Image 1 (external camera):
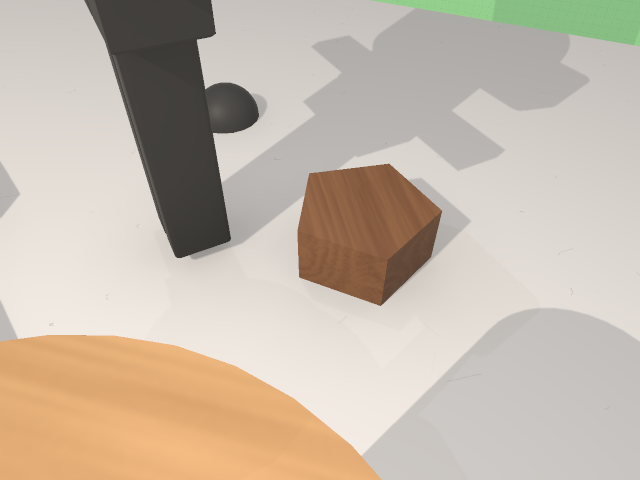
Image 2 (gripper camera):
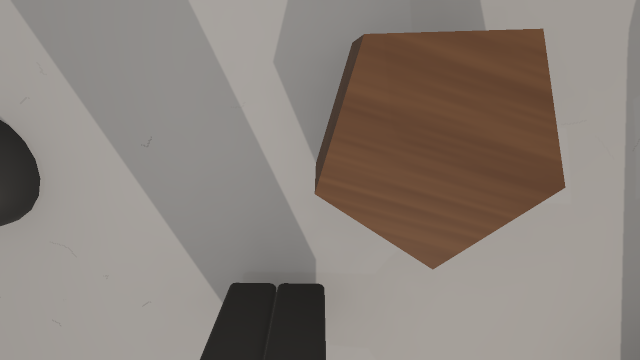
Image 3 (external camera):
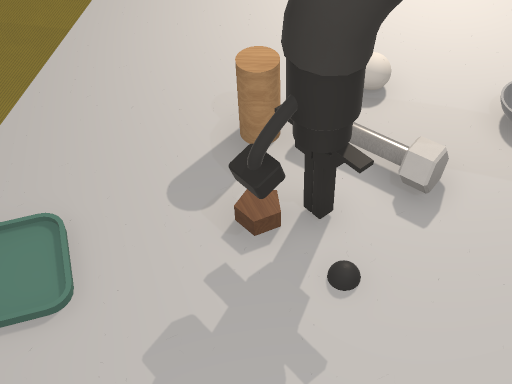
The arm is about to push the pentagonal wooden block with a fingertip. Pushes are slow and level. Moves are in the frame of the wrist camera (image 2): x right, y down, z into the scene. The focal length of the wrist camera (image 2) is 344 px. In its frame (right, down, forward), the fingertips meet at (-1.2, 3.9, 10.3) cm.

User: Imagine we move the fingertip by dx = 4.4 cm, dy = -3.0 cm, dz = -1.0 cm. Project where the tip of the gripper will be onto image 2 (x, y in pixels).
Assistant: (436, 211)

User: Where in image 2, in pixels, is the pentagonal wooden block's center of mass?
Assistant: (425, 139)

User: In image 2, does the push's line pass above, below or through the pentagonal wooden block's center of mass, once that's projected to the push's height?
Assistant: Below it

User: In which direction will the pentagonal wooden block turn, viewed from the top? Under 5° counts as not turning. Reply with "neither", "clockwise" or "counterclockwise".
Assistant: counterclockwise

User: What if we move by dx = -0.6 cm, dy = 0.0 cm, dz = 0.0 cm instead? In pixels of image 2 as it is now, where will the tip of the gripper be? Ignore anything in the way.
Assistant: (259, 308)
